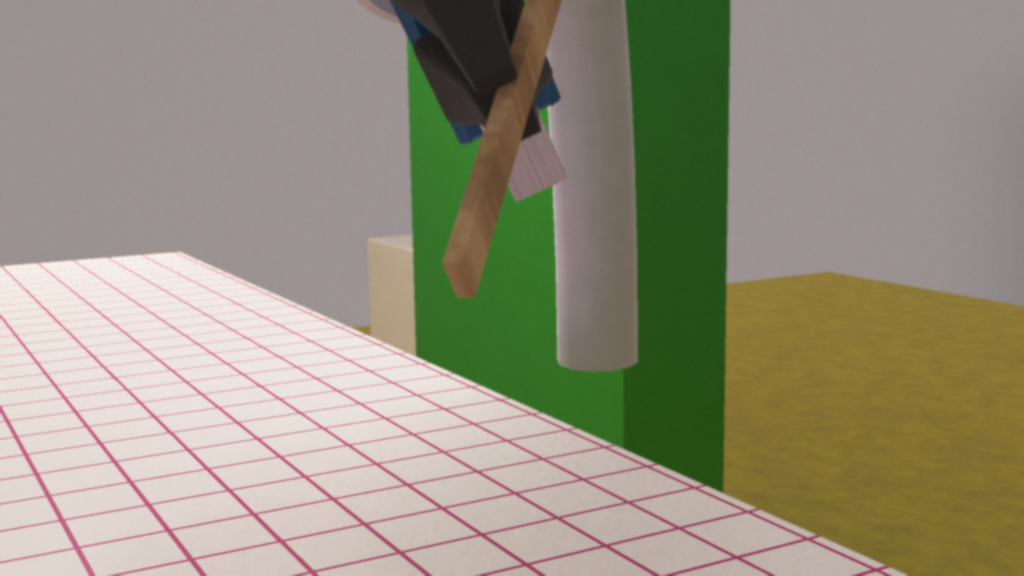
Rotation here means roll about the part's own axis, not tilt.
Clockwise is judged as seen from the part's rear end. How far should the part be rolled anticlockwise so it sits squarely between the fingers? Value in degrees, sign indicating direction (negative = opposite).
-8
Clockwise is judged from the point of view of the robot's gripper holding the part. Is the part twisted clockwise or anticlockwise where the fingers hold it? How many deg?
Anticlockwise, 8°
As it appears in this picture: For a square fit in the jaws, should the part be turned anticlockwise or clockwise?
Anticlockwise
